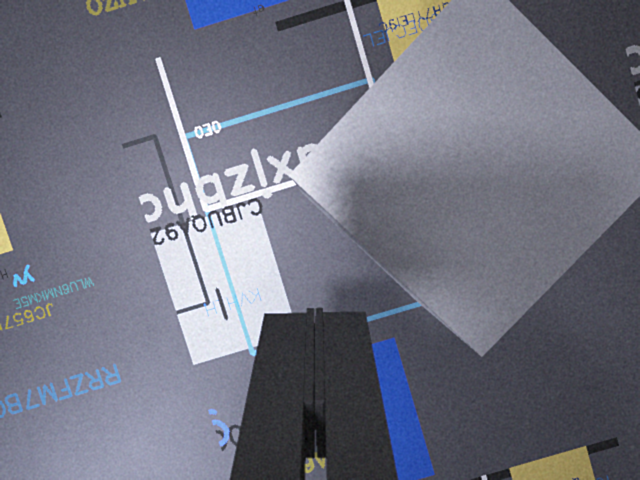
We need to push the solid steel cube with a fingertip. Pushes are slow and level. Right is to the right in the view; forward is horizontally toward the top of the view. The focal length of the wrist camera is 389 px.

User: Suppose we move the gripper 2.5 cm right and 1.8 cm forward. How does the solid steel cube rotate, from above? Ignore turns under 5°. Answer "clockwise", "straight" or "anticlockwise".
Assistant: anticlockwise

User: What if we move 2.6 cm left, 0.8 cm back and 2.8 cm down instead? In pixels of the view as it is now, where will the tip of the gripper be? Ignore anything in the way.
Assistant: (228, 329)

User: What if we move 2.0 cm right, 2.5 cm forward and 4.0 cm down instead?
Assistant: (380, 218)

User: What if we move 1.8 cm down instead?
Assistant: (316, 312)

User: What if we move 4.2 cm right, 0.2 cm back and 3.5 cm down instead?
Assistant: (449, 306)

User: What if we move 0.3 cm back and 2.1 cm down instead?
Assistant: (316, 320)
